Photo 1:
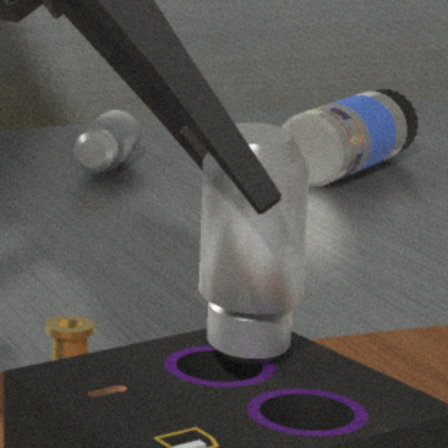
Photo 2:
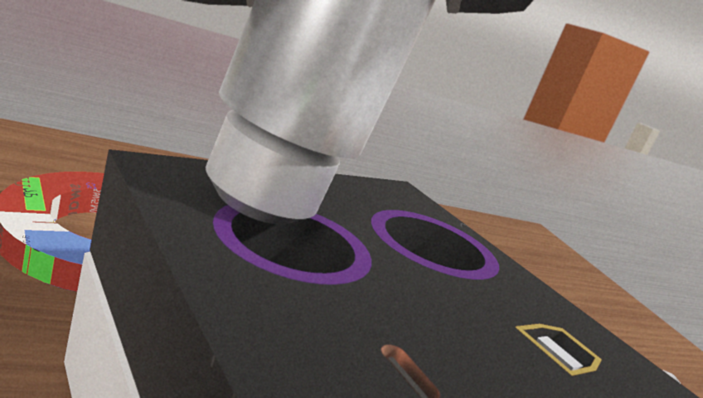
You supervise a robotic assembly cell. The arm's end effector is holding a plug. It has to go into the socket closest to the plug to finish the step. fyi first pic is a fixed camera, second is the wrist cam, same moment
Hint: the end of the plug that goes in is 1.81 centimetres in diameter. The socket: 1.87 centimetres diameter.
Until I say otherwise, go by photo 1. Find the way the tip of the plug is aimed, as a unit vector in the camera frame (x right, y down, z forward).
[-0.01, 0.98, 0.19]
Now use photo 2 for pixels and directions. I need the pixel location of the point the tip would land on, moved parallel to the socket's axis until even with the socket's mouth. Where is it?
(254, 207)
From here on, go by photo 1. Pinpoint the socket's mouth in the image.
(219, 365)
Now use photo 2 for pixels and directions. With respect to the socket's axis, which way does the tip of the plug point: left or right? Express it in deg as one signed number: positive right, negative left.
-7
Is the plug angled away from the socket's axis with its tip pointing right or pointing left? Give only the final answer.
Left
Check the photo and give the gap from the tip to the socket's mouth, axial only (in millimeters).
0.9
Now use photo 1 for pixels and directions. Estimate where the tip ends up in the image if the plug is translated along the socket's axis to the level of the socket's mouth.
(248, 354)
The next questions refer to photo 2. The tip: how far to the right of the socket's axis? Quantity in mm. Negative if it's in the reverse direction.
-7.0
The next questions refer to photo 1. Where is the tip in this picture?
(248, 350)
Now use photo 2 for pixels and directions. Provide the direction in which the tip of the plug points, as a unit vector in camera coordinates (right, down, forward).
[-0.42, 0.86, 0.30]
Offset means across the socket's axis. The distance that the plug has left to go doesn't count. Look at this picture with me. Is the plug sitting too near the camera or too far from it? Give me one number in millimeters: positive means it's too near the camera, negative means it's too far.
-6.8 mm
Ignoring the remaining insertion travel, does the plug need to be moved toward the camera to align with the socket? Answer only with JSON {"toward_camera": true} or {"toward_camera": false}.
{"toward_camera": true}
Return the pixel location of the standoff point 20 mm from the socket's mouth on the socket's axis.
(336, 109)
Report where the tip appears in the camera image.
(256, 202)
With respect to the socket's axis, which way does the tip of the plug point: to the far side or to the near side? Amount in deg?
1 degree to the near side
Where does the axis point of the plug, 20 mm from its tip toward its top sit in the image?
(308, 84)
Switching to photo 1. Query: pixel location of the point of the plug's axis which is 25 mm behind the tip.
(252, 243)
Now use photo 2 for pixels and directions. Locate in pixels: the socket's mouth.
(294, 238)
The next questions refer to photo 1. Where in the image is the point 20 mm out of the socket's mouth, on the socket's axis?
(220, 275)
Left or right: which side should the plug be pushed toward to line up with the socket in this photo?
left
